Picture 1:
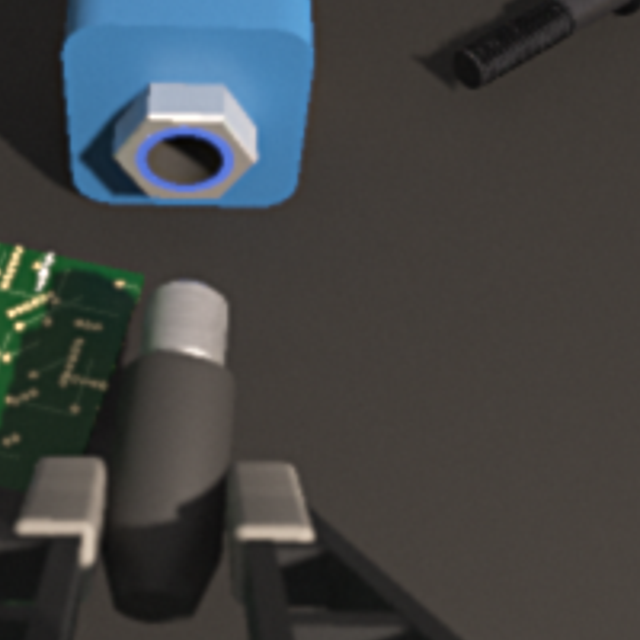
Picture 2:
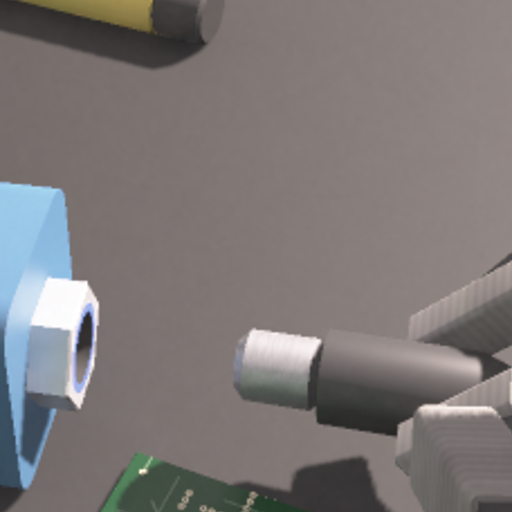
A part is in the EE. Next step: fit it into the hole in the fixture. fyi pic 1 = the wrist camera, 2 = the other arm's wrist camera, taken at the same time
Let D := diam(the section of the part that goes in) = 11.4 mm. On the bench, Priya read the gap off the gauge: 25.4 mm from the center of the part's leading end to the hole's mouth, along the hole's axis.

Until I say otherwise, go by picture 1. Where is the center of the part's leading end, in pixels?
(187, 297)
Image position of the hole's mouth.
(185, 160)
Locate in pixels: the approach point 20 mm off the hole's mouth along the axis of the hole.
(182, 267)
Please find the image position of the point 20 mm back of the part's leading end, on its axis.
(174, 422)
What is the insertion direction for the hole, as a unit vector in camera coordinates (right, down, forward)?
[0.01, -0.79, 0.61]
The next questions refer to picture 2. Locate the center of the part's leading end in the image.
(238, 363)
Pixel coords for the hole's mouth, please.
(83, 347)
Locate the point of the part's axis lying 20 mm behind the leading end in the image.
(362, 382)
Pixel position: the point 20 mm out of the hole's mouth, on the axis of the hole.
(204, 363)
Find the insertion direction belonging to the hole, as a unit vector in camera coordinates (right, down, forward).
[-0.98, -0.10, 0.20]
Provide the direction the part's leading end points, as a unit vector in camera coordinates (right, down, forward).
[-0.96, -0.11, 0.28]
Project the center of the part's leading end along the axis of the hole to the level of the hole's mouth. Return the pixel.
(85, 343)
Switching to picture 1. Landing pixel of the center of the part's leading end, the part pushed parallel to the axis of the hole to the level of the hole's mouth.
(190, 159)
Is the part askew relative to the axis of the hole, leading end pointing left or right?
Right
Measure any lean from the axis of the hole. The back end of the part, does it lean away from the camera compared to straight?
No
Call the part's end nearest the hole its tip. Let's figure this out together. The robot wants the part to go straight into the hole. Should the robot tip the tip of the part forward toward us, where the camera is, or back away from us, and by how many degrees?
Forward toward us, 2 degrees.
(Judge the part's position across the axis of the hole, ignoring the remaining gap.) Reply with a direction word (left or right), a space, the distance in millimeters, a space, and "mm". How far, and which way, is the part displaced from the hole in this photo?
right 0.9 mm
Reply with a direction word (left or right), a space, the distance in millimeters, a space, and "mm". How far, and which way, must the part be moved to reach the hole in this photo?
left 0.9 mm
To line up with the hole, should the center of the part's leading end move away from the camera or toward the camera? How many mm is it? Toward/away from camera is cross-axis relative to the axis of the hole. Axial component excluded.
Away, 0.2 mm
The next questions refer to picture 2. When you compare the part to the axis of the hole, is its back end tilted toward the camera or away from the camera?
Toward
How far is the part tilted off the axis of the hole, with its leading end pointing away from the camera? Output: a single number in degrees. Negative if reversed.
4
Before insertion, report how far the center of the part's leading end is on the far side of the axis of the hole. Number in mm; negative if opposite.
0.5
